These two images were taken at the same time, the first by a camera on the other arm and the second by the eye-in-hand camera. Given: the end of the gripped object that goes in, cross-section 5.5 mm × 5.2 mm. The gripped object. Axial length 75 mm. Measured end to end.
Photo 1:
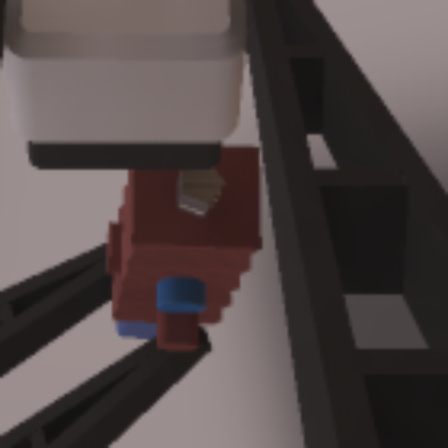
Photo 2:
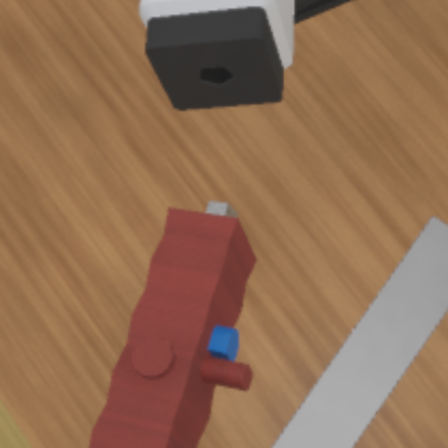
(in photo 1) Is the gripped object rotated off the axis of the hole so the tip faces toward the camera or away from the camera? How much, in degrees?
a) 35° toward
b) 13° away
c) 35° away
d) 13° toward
d

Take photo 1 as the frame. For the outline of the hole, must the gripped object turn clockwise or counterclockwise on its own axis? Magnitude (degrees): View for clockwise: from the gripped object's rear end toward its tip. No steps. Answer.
clockwise, 1°
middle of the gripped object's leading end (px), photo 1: (201, 181)
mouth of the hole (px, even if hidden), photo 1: (125, 85)
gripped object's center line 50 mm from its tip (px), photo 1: (163, 284)
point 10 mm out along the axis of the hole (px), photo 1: (124, 134)
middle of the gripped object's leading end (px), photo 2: (222, 208)
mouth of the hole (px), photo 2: (216, 76)
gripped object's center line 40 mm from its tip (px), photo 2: (150, 431)
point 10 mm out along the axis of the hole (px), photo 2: (212, 128)
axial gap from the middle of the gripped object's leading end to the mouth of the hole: 20.4 mm
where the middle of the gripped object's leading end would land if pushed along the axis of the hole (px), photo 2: (227, 104)
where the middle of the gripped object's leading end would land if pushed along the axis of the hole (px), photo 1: (208, 85)
